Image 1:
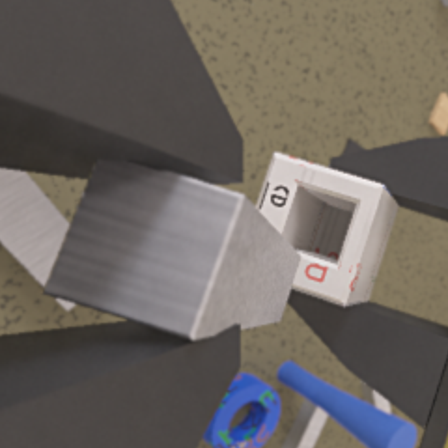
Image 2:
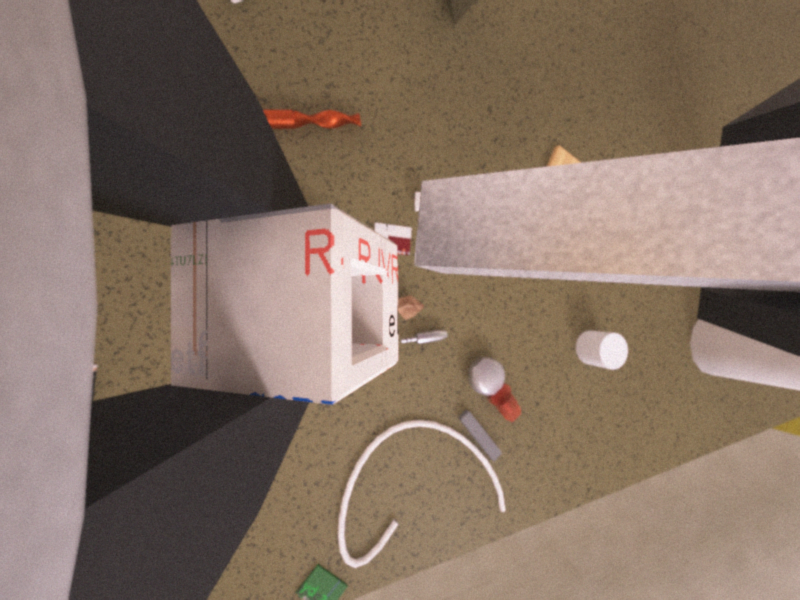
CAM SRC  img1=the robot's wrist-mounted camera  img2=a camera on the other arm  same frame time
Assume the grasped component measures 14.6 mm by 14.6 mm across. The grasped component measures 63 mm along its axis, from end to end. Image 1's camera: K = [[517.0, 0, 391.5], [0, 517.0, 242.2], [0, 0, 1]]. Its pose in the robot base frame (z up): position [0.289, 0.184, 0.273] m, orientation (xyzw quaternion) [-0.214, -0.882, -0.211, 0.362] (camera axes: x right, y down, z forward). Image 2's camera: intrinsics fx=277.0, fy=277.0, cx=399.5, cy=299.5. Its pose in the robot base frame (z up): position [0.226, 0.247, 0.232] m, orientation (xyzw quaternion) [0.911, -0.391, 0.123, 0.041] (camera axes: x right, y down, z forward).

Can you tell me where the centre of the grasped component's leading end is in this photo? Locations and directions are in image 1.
[258, 278]
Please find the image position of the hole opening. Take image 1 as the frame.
[316, 224]
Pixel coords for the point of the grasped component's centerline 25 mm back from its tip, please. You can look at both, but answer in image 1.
[233, 270]
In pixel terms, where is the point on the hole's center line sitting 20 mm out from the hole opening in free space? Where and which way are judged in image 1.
[289, 213]
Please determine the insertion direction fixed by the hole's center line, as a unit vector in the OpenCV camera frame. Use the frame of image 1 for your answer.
[0.11, 0.07, 0.99]
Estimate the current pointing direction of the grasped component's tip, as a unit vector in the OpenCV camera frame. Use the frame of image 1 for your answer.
[-0.08, 0.12, 0.99]
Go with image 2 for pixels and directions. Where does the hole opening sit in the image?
[373, 310]
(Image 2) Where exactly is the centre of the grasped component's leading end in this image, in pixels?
[432, 232]
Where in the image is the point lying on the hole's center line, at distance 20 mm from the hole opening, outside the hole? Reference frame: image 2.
[482, 310]
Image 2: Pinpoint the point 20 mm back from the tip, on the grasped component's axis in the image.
[546, 230]
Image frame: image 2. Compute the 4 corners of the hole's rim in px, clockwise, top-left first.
[354, 265], [387, 274], [387, 344], [354, 358]
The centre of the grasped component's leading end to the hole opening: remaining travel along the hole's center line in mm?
10.5 mm
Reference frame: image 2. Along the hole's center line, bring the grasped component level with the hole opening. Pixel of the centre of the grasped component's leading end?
[383, 237]
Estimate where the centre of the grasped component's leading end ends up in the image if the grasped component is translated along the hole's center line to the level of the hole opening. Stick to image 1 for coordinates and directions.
[275, 278]
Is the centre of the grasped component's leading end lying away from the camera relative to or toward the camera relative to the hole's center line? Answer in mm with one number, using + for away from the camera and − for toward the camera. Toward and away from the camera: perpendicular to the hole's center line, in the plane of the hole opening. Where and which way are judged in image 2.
7.2
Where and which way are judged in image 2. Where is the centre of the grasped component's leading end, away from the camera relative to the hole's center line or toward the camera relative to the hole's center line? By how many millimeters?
7.2 mm away
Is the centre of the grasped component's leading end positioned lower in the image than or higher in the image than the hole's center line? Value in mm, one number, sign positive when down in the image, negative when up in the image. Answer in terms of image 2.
-14.4
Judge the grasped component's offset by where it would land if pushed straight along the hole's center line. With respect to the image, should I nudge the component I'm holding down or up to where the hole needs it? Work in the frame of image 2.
down
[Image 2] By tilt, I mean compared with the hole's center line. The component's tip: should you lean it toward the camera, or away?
toward
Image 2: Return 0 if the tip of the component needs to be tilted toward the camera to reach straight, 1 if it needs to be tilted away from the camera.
0
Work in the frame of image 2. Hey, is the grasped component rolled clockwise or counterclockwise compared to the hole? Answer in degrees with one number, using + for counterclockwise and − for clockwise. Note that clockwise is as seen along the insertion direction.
0.7
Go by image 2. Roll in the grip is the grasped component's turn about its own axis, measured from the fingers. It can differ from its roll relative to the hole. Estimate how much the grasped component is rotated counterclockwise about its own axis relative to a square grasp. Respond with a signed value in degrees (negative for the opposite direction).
-17.3
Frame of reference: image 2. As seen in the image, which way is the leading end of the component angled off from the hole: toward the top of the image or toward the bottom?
top
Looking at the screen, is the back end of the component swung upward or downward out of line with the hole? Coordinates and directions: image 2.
downward
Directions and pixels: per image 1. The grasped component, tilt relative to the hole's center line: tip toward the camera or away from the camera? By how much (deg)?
10.5 degrees away
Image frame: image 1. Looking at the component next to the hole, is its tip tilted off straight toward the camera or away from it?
Its tip is tilted off away from the camera.
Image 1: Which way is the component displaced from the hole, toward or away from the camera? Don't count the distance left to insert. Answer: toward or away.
away
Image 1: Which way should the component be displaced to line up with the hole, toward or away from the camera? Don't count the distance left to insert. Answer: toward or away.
toward
